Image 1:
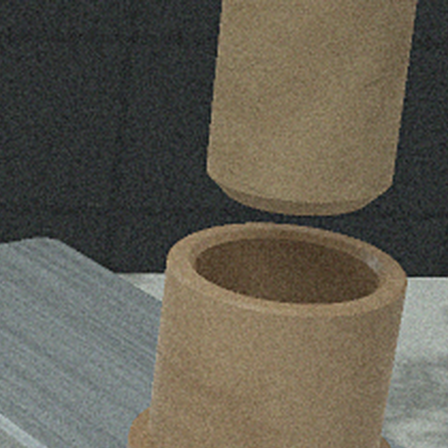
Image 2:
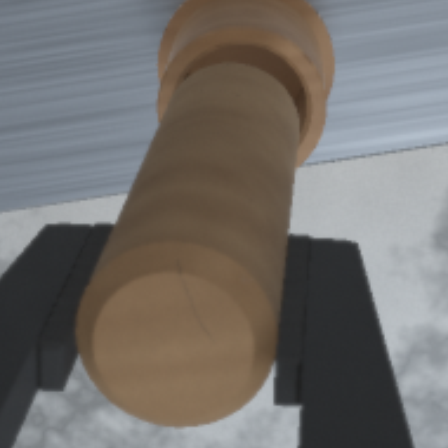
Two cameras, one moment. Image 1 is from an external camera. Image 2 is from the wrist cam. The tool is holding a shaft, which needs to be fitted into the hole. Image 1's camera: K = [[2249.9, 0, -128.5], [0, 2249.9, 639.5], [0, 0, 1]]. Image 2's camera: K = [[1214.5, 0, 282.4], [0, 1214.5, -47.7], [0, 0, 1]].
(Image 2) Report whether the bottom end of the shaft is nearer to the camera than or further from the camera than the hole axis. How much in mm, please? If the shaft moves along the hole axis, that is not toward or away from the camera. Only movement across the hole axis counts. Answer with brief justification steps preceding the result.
Image 2: tip at (233, 122), hole at (241, 108)
Image 1: tip at (296, 192), hole at (287, 265)
Let g be the gap along the axis, d the offset away from image 2's camera, and s the offset to the right in image 2
s ≈ -1.0 mm
In image 2 it looks 2.1 mm out along the axis: 0.33 g + 0.94 d + 0.01 s = 2.1
In image 1 it looks 7.3 mm out along the axis: 0.93 g - 0.16 d - 0.32 s = 7.3
Solving: g = 7.4 mm, d = -0.4 mm
Answer: 0.4 mm nearer
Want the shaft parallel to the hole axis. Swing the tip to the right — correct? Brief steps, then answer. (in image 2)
Tip at (233, 122)
50 mm back along its center line: (187, 294)
If it were straight, that would be at (212, 295)
The difference has a component of 25.3 px to the left
At about 10.17 px/mm, that's 25.3 / 10.17 = 2.5 mm
Its rear end leans asin(2.5 / 50) = 3° that way, so its tip points to the right
Answer: no
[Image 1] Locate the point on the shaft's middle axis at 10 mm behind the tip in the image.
(307, 95)
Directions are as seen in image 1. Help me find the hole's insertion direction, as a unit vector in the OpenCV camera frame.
[-0.04, 0.85, 0.52]
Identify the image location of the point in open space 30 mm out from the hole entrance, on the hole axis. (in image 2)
(233, 190)
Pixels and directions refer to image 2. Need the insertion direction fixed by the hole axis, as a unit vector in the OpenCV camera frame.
[0.00, -0.20, 0.98]
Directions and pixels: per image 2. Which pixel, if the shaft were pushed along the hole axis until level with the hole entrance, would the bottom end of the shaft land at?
(235, 105)
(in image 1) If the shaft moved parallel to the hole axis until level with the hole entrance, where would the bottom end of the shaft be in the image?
(286, 261)
